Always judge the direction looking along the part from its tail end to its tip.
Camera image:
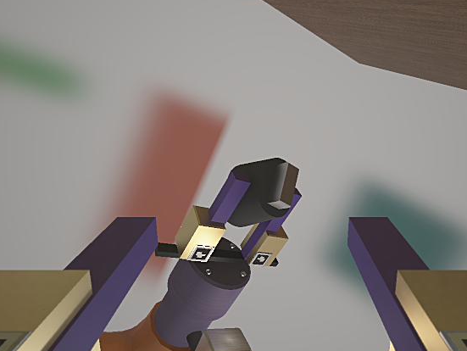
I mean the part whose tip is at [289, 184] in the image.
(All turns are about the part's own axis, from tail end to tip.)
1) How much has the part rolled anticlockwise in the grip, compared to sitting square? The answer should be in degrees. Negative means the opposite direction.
12.7

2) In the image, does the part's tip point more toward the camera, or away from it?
toward
